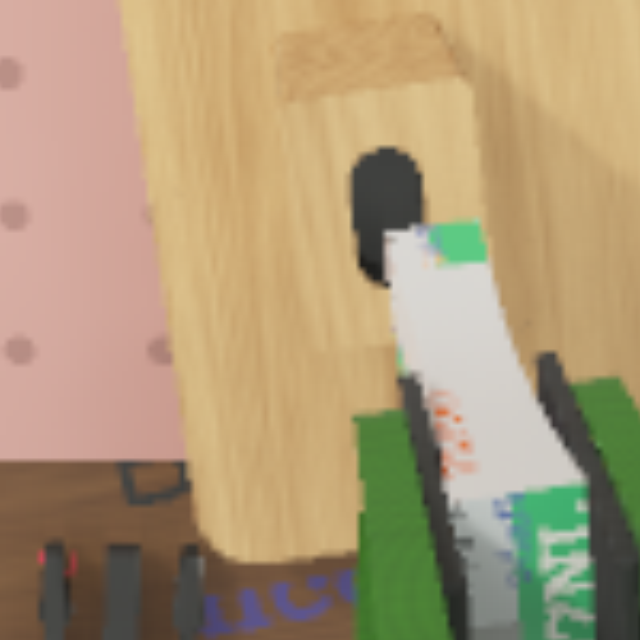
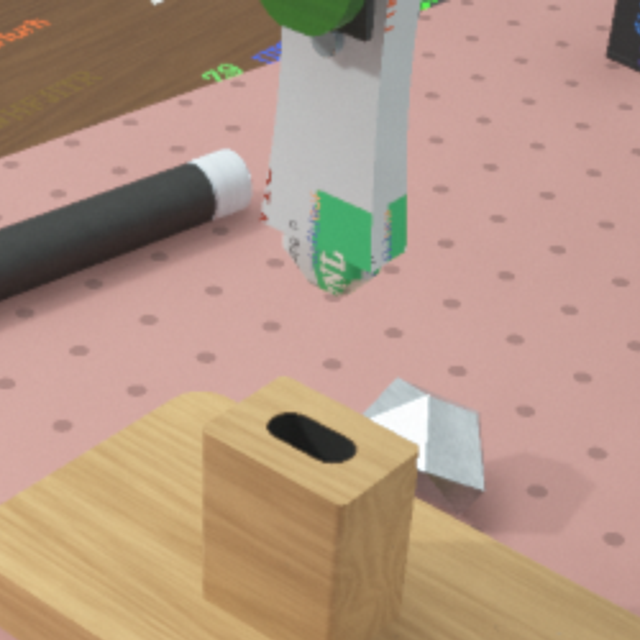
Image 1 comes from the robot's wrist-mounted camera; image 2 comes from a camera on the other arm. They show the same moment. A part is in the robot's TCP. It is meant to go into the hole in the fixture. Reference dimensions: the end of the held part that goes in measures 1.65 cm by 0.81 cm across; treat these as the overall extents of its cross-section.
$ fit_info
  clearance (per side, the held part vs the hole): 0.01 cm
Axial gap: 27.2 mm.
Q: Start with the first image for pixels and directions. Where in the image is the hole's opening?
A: [389, 218]

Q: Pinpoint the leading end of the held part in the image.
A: [433, 299]

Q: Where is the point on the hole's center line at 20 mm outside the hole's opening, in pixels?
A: [404, 278]

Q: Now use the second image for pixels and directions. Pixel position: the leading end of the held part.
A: [329, 284]

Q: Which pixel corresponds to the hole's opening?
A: [311, 437]

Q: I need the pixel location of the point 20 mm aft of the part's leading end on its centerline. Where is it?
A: [338, 160]

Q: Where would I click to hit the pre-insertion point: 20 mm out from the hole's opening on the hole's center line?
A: [317, 331]

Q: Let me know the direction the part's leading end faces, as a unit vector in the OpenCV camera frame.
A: [-0.06, 0.72, 0.70]

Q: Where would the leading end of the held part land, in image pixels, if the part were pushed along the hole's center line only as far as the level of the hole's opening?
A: [320, 431]

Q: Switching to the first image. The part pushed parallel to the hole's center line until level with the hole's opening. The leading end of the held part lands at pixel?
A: [409, 215]

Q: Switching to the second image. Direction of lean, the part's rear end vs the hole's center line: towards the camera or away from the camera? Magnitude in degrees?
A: 0°

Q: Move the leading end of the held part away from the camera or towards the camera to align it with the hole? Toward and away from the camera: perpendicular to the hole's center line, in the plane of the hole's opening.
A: towards

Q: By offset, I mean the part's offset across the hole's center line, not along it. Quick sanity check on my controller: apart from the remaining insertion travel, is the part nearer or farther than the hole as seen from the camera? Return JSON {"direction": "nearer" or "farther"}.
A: {"direction": "farther"}

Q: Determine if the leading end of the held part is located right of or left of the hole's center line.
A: right
